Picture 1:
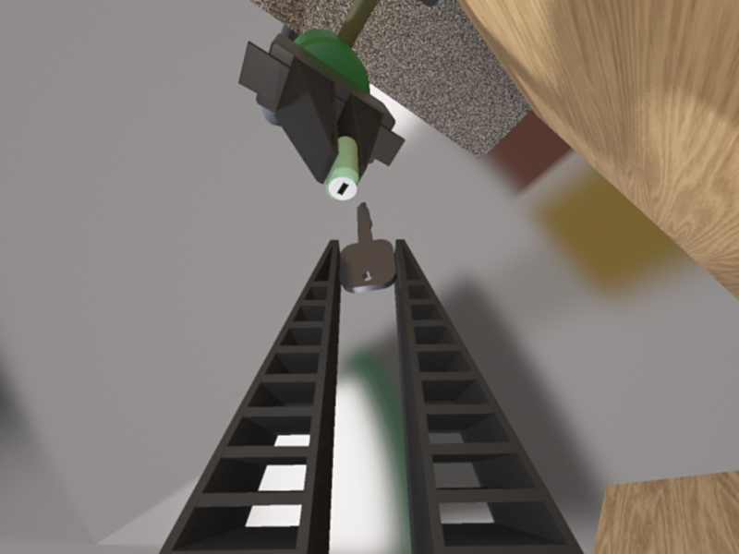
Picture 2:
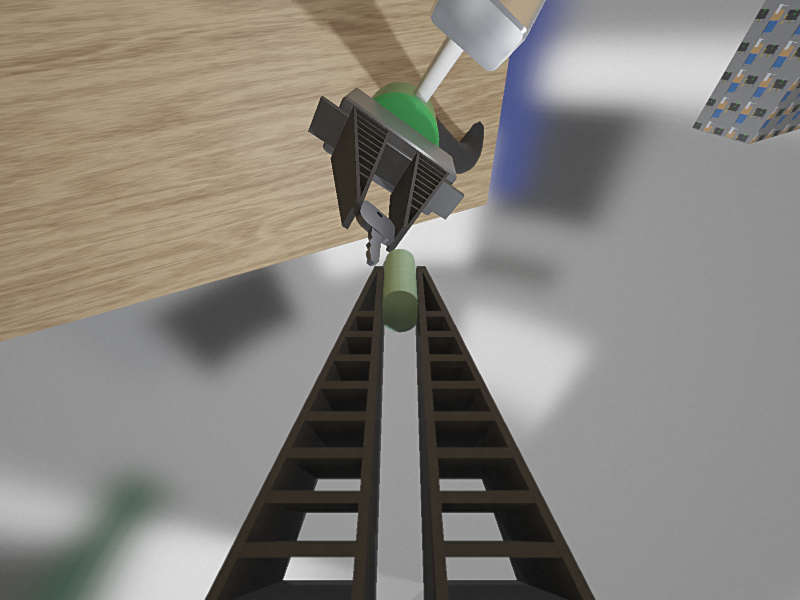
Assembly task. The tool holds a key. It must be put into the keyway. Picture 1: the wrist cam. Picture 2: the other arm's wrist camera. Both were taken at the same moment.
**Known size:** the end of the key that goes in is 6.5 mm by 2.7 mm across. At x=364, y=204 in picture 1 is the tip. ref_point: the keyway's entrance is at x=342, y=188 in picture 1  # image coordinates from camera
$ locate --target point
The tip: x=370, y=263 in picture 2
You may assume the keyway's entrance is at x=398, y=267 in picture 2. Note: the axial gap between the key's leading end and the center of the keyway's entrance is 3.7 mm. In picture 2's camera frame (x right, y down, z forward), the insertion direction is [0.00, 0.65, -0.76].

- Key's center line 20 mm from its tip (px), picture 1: x=365, y=235
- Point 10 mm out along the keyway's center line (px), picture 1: x=342, y=203
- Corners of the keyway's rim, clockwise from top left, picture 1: x=343, y=181, x=349, y=184, x=342, y=195, x=336, y=192
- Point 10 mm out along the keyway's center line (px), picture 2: x=398, y=254
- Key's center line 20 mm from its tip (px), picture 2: x=374, y=238
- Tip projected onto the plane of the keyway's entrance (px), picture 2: x=369, y=268
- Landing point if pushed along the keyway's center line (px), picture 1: x=363, y=199
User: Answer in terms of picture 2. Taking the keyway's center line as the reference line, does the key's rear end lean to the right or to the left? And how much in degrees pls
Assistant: 0°
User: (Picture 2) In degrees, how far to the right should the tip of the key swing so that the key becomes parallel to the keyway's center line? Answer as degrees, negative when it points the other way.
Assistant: 0
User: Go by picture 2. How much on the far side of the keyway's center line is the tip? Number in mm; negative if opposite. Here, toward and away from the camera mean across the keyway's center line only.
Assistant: 1
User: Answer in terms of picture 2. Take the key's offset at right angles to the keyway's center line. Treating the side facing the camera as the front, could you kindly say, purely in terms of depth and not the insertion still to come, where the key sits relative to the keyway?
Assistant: Behind it
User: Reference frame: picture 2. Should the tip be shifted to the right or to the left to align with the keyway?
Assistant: Right
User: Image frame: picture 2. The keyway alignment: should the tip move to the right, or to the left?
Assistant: Right
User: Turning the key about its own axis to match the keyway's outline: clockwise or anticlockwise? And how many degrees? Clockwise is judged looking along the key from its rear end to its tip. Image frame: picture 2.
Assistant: 47° anticlockwise
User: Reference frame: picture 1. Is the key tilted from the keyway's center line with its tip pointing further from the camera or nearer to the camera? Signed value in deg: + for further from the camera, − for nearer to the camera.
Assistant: 1
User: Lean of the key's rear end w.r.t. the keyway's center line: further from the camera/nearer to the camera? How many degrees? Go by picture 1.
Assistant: 1° nearer
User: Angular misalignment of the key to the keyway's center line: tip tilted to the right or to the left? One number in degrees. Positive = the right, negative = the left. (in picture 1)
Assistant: 0
